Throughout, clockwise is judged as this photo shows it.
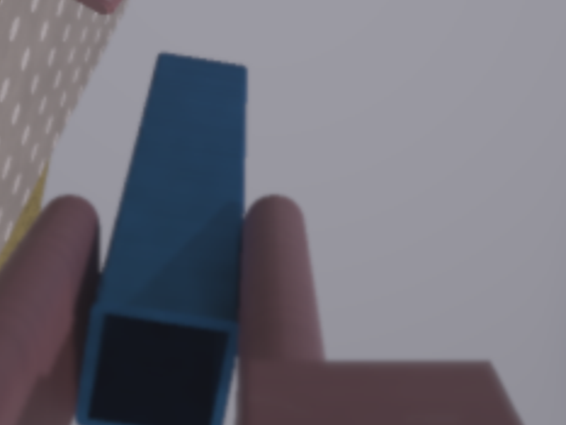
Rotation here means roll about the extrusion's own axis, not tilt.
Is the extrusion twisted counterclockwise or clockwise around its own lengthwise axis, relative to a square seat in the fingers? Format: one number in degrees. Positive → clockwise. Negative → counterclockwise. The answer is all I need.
10
